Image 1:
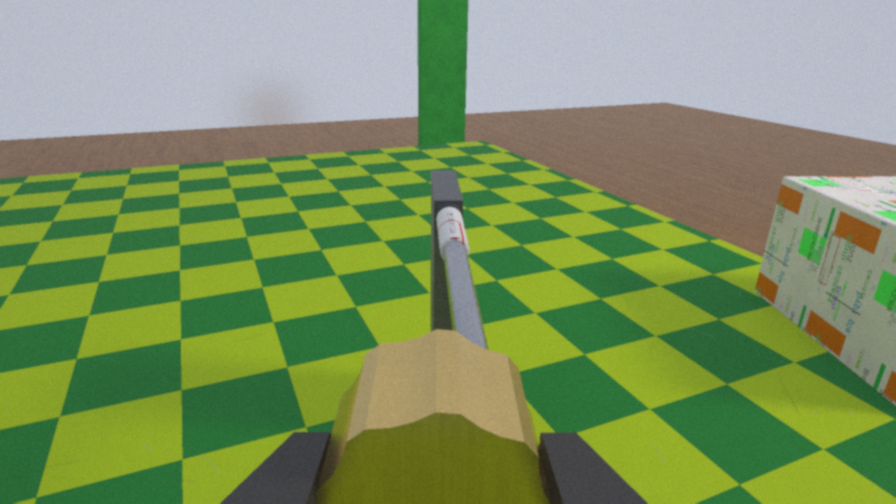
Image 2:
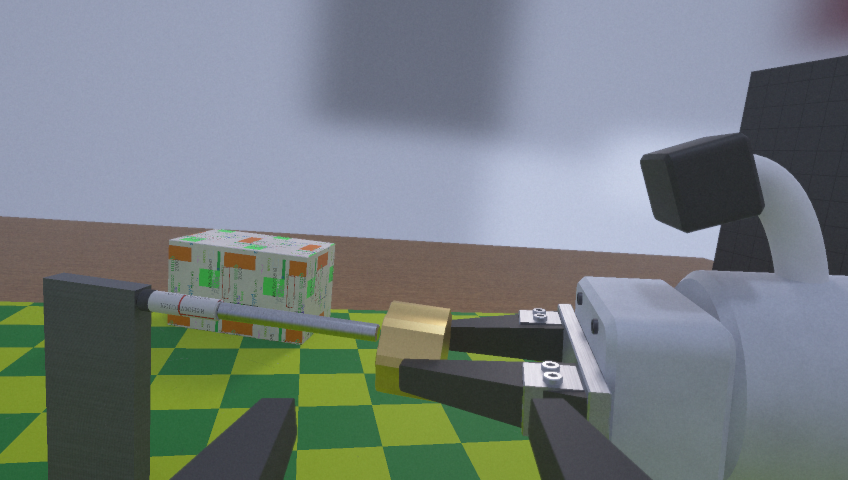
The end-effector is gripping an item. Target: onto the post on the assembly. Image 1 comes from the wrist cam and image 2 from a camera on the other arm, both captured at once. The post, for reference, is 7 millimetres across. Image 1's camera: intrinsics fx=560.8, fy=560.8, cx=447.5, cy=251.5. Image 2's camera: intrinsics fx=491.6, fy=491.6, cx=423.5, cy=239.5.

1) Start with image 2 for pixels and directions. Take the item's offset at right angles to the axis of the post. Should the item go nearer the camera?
No
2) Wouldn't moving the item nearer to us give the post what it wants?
No
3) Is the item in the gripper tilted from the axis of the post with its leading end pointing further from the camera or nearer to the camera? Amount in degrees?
2° further
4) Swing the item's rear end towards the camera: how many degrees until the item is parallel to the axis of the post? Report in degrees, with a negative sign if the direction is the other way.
-2
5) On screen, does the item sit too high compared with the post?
No
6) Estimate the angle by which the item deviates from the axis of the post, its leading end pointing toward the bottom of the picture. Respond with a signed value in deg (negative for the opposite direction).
-1
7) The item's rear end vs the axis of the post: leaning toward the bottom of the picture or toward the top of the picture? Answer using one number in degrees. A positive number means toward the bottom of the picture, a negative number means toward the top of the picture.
1
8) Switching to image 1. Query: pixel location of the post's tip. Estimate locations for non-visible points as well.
(478, 385)
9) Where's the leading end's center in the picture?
(436, 410)
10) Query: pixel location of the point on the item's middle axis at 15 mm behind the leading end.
(435, 472)
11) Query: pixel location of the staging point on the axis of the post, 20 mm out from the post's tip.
(491, 461)
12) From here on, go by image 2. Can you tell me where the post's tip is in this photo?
(378, 333)
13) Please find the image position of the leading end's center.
(387, 346)
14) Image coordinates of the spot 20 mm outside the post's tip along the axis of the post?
(428, 340)
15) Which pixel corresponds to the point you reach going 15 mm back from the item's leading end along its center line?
(425, 352)
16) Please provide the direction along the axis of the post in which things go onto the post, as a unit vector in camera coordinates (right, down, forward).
[-0.99, -0.12, 0.11]
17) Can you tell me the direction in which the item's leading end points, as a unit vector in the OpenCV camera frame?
[-0.98, -0.12, 0.15]
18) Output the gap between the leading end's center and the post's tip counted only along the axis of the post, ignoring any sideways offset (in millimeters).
5
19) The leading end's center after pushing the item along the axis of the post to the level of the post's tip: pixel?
(373, 344)
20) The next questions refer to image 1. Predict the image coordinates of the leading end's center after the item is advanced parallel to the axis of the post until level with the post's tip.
(435, 393)
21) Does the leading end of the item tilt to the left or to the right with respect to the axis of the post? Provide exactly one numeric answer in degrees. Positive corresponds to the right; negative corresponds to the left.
2
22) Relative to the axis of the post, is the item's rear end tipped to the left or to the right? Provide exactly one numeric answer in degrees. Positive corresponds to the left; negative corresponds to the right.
2
